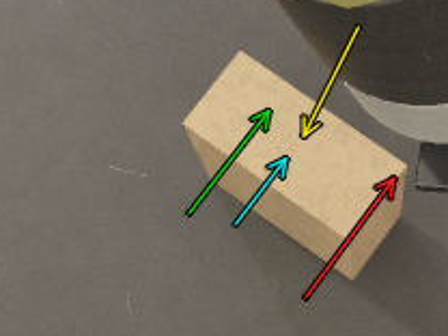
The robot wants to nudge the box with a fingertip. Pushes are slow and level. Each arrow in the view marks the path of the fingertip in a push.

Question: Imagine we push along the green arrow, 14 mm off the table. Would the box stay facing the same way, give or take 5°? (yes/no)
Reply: no
